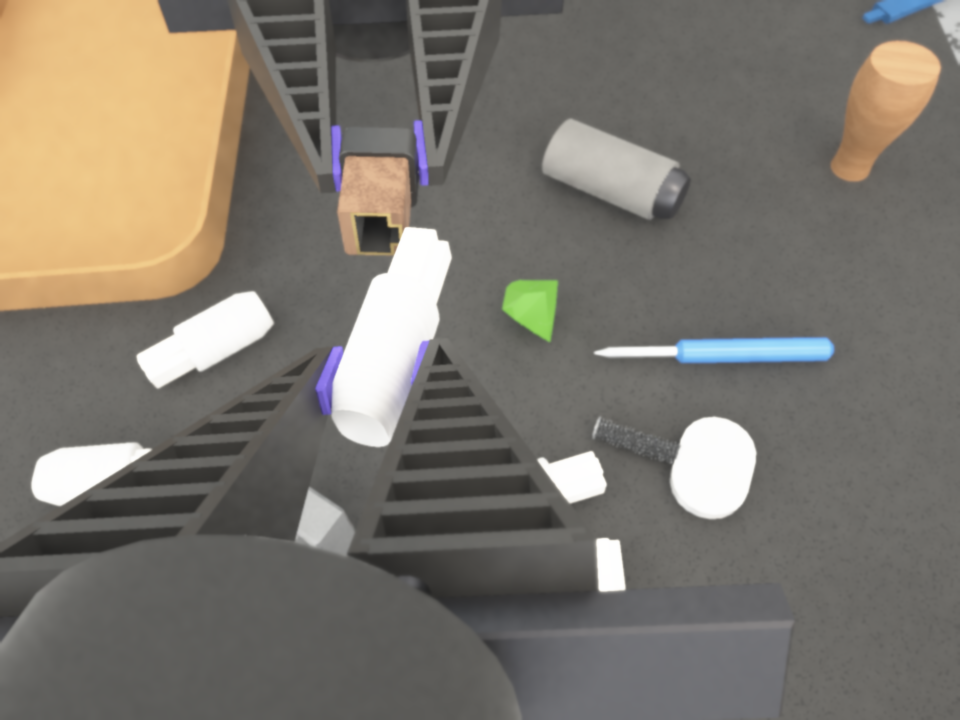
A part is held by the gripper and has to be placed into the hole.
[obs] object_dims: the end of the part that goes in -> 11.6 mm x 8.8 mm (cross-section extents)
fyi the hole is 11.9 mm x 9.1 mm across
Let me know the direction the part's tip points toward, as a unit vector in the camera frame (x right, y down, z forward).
[0.23, -0.83, 0.51]
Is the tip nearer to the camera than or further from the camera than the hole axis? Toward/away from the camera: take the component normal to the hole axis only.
Further
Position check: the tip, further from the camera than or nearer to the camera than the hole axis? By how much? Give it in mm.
1.1 mm further
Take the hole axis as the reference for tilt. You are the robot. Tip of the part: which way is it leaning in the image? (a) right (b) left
a
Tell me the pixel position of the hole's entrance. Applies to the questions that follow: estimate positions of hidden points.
(373, 234)
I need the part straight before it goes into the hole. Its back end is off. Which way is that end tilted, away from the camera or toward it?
Away from the camera.
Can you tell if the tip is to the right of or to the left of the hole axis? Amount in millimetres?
11.5 mm right
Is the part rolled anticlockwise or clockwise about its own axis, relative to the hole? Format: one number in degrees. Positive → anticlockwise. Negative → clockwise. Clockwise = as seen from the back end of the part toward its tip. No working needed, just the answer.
9
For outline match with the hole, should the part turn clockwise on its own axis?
Yes
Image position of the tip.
(425, 246)
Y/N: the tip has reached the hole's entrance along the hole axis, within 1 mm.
Yes
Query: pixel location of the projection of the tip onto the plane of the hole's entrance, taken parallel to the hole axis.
(425, 243)
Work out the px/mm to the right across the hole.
4.7
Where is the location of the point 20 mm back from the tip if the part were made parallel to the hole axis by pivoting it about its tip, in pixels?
(420, 321)
